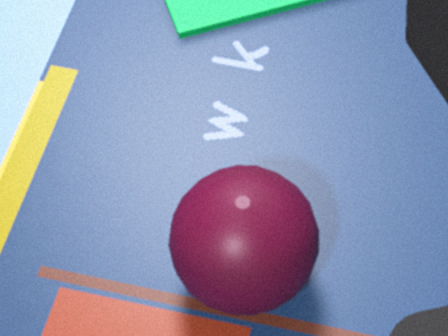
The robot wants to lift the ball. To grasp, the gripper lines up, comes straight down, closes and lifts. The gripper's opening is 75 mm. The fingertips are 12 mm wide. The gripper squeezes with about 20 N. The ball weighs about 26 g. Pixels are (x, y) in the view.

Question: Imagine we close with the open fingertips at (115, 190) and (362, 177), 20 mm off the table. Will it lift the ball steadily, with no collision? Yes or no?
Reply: No
